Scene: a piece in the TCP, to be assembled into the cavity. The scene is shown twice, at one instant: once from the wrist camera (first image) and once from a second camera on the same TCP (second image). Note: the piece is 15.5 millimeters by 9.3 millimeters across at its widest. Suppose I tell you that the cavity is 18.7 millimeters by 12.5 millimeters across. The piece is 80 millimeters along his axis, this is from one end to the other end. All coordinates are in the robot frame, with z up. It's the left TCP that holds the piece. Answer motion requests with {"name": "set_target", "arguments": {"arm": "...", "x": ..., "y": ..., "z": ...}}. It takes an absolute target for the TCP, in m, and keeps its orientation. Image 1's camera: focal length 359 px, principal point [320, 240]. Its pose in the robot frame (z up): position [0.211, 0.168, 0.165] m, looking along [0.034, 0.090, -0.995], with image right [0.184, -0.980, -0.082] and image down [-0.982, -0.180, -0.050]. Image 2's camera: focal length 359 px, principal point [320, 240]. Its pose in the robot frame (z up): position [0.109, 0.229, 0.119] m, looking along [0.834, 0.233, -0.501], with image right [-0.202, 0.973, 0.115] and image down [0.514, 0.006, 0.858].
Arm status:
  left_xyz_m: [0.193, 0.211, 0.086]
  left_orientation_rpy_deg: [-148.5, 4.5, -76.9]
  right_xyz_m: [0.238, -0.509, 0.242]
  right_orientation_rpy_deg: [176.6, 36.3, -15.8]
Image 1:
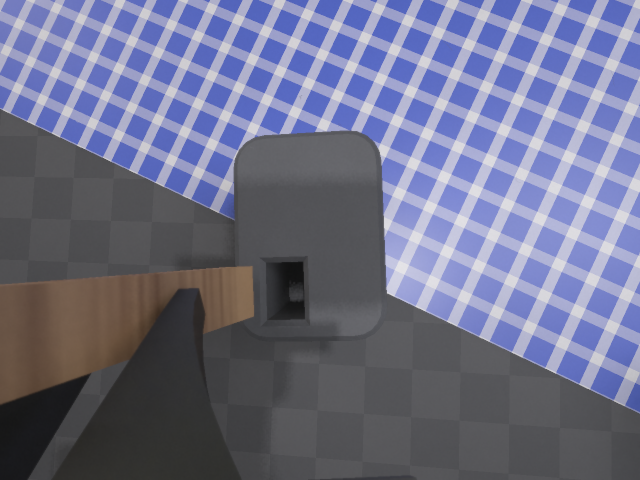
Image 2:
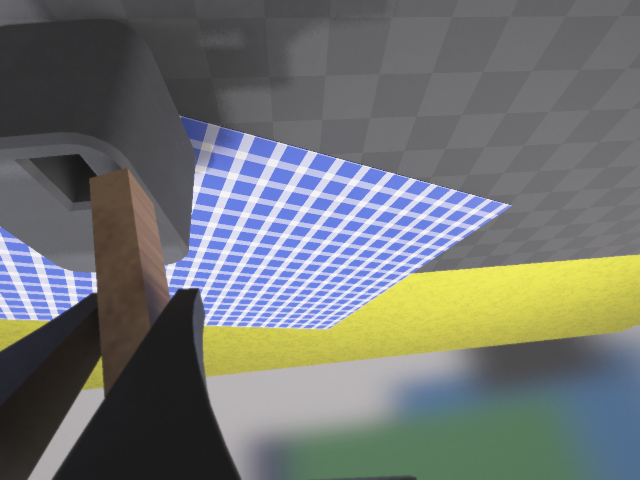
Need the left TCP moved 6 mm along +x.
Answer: {"name": "set_target", "arguments": {"arm": "left", "x": 0.199, "y": 0.211, "z": 0.086}}
